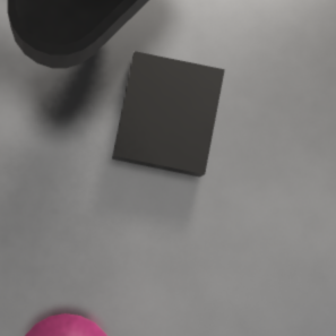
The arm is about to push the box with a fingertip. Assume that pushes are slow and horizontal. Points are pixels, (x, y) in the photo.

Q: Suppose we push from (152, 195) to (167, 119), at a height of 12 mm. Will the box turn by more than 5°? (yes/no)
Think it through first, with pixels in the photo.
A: In the photo, it goes mostly up.
The center of mass is at (167, 114).
The push's line passes through the center of mass.
Pushing up, through the center of mass, slides it with almost no turn.
Answer: no
